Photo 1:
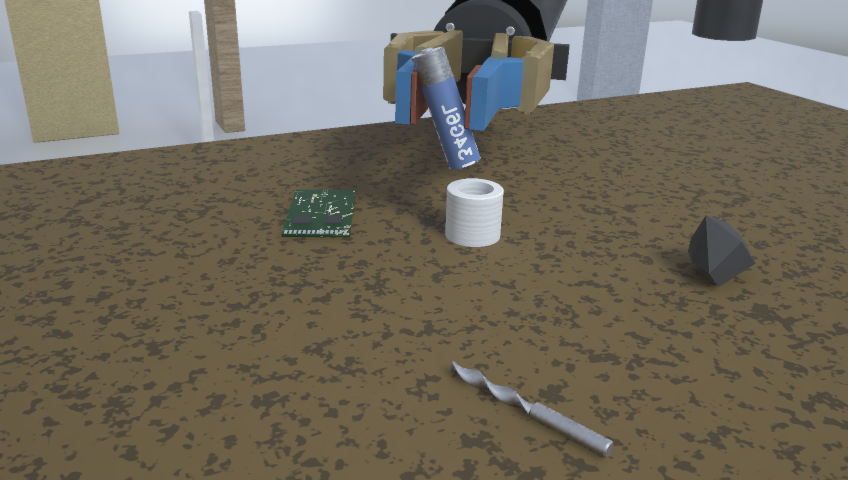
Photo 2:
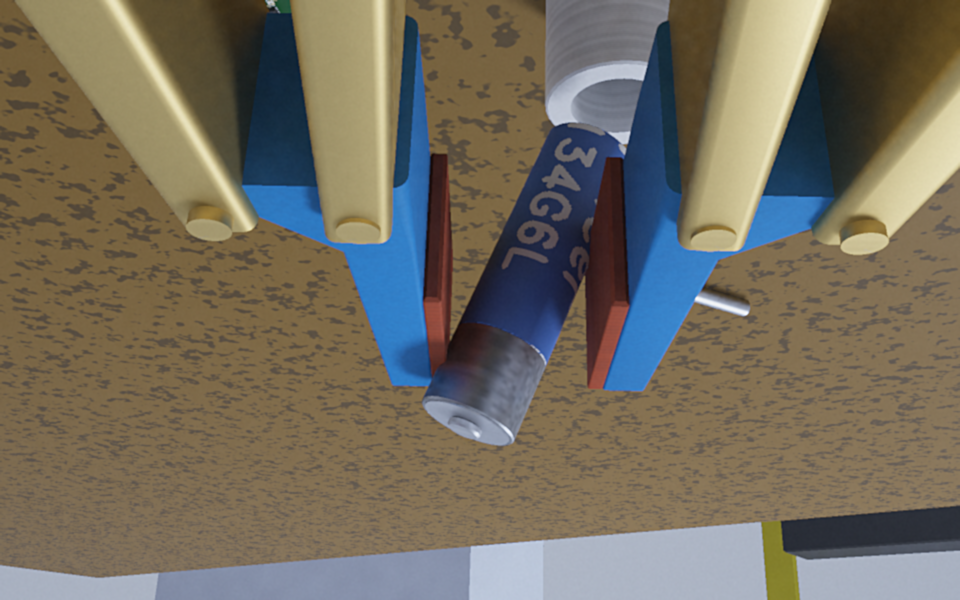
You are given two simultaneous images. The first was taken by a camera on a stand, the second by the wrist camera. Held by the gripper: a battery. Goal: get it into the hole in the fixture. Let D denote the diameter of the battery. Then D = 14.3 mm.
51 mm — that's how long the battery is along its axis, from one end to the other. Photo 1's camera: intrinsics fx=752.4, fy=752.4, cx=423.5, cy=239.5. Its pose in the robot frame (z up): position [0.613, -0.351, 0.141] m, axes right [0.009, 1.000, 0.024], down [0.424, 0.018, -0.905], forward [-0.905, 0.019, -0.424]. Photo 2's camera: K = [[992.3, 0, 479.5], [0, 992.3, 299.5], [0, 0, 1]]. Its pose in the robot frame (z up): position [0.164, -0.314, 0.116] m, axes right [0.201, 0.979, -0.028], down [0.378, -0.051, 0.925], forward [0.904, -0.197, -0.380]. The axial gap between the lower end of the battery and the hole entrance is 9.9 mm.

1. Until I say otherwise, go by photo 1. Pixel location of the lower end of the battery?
(465, 163)

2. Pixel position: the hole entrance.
(475, 188)

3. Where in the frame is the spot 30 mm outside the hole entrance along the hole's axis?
(479, 121)

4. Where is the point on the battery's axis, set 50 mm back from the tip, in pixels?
(427, 52)

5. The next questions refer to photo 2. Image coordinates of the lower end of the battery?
(589, 149)

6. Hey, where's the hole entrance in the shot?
(619, 106)

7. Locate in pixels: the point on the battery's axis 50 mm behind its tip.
(466, 423)

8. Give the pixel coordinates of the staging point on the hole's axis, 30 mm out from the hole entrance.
(623, 270)

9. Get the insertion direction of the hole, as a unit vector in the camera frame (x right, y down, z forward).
[0.03, -0.92, 0.38]

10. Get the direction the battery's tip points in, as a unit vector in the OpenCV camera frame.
[0.39, -0.84, 0.38]

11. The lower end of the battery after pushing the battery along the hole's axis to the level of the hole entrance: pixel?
(588, 97)

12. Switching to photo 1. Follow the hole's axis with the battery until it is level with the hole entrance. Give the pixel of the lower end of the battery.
(464, 185)

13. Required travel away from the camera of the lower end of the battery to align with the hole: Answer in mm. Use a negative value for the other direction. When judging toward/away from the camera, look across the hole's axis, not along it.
-3.0

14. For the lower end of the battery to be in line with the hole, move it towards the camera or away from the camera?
towards

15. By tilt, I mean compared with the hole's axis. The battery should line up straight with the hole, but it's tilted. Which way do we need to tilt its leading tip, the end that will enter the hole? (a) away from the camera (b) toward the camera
a

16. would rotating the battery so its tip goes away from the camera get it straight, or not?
yes

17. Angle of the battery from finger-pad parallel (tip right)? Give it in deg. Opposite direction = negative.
+21.8

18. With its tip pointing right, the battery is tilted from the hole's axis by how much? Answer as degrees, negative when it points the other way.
+21.1

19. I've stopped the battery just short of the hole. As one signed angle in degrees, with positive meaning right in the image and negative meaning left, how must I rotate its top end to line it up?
21.1°
